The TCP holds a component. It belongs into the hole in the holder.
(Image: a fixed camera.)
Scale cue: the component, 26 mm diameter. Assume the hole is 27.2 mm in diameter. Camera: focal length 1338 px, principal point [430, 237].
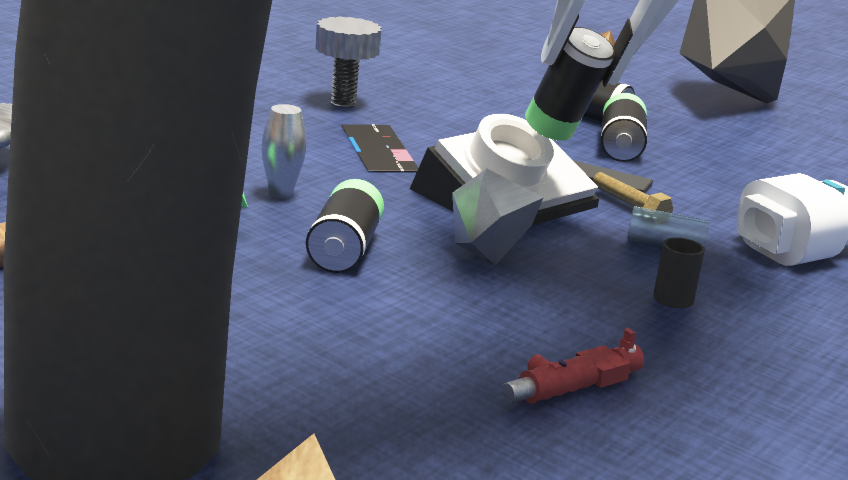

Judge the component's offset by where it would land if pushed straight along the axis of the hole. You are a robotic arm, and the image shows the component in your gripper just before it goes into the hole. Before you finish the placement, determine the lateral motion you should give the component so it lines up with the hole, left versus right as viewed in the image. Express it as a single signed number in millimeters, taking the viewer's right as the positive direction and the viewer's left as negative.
-10.9 mm

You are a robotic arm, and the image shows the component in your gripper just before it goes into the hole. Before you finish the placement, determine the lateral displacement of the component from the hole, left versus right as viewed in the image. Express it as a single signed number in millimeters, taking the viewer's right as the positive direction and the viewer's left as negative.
+10.9 mm

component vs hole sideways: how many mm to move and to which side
10.9 mm, left

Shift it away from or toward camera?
Toward

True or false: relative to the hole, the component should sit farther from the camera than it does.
False
